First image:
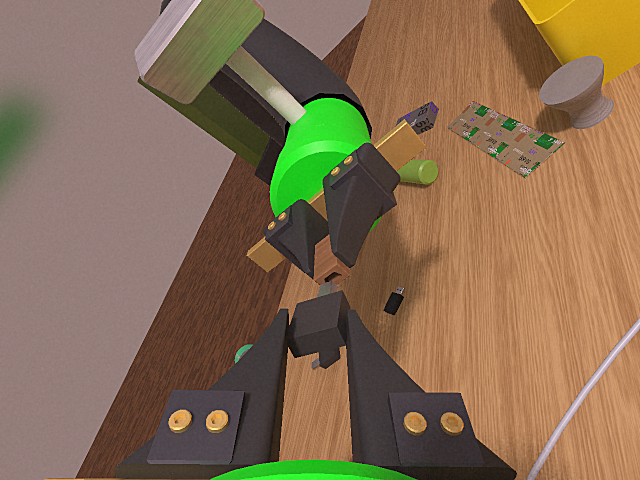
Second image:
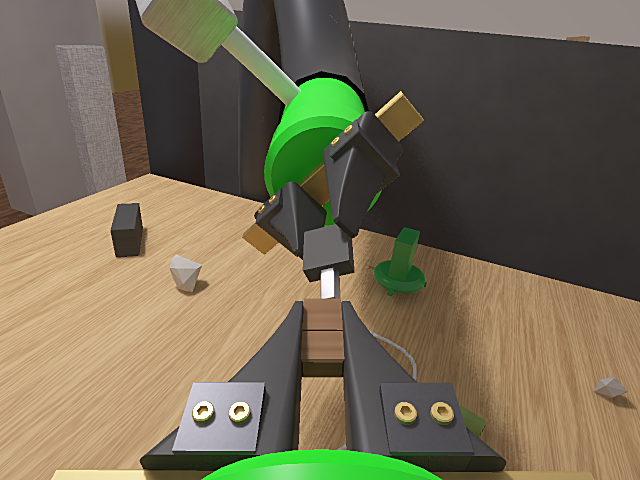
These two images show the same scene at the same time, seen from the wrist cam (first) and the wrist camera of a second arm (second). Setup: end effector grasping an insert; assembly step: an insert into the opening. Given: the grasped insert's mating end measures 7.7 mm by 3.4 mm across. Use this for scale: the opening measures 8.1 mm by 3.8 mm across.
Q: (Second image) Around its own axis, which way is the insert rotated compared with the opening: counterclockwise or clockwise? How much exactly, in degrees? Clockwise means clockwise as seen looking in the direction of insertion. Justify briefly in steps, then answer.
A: Across its leading end, its midline runs from (319, 302) to (339, 298)
Matched to the opening, that would run from (318, 300) to (339, 300)
So it's rolled about 19° clockwise
Answer: 19 degrees clockwise
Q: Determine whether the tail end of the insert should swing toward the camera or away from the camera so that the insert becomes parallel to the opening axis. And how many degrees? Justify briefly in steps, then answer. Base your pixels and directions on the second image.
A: Leading end at (329, 300)
30 mm back along its center line: (328, 240)
If it were straight, that would be at (328, 250)
The difference has a component of 10.6 px toward the camera
At about 1.96 px/mm, that's 10.6 / 1.96 = 5.4 mm
Its tail end leans asin(5.4 / 30) = 10° that way, so its leading end points away from the camera
Answer: 10 degrees away
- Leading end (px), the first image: (327, 285)
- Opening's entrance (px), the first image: (332, 278)
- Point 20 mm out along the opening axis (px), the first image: (332, 313)
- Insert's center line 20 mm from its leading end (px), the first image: (321, 315)
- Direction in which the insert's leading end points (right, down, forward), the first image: [0.14, -0.42, 0.90]
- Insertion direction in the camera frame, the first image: [0.01, -0.54, 0.84]
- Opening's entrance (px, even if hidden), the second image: (322, 306)
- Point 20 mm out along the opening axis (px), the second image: (322, 270)
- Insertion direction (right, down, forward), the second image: [-0.01, 0.57, -0.82]
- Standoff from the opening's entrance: 2.8 mm
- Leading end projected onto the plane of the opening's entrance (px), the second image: (329, 306)
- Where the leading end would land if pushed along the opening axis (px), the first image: (327, 281)
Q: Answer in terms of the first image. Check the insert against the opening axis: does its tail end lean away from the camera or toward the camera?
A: Toward
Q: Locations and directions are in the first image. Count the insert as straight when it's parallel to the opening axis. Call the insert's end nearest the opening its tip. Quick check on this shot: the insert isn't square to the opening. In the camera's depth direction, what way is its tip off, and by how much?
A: Away from the camera, 8°
